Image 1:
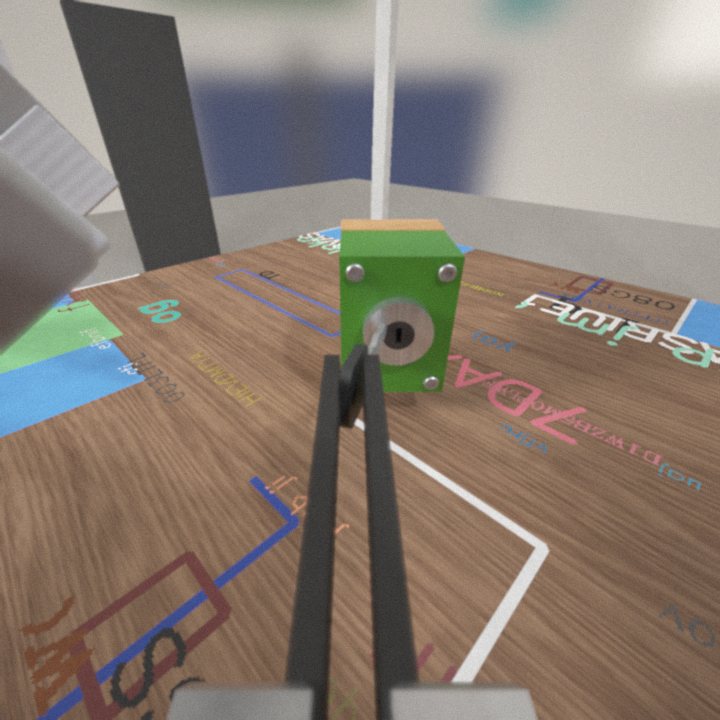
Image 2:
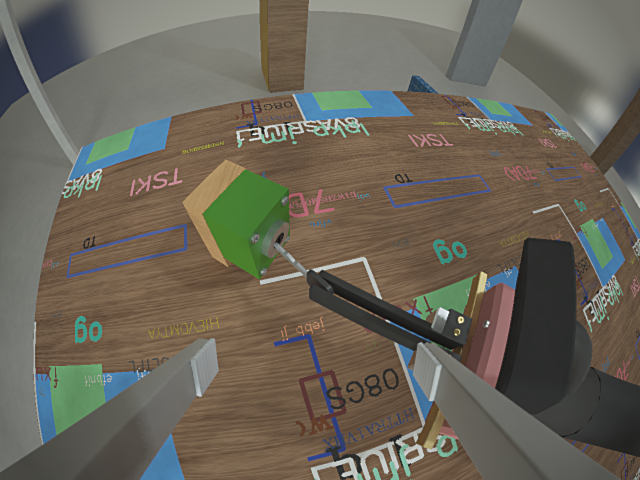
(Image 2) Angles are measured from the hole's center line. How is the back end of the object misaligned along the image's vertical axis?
Tilted down
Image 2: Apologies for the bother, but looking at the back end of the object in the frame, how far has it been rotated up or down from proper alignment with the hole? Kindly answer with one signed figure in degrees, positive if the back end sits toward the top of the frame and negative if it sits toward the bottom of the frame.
-14°
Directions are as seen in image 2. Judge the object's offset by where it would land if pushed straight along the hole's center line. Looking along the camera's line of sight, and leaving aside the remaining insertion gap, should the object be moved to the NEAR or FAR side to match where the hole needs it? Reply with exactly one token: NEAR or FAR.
FAR
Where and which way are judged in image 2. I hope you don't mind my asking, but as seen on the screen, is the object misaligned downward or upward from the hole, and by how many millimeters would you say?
Downward, 3 mm
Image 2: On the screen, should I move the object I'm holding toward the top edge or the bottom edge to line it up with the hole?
top
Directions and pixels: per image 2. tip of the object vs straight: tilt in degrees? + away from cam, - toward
+9°
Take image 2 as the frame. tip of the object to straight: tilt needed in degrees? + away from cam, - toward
-9°
